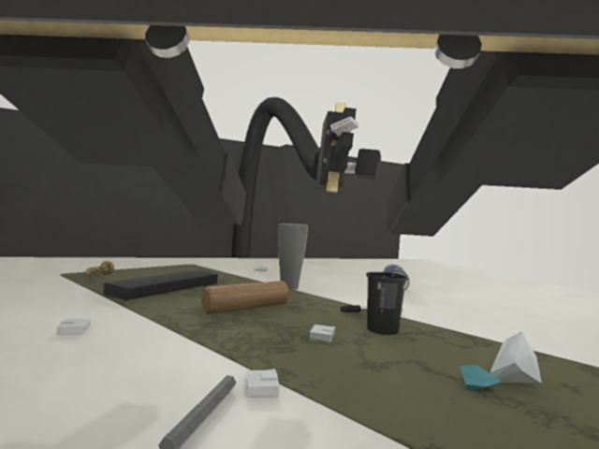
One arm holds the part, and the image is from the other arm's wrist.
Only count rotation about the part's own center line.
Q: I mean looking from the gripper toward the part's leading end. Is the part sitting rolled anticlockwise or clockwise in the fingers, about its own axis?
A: Clockwise

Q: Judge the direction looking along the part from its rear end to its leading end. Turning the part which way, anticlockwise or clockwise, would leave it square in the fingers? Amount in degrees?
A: 20 deg anticlockwise

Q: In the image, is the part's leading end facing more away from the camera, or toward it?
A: Toward

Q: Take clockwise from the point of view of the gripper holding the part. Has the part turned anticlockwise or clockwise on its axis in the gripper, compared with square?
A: Clockwise
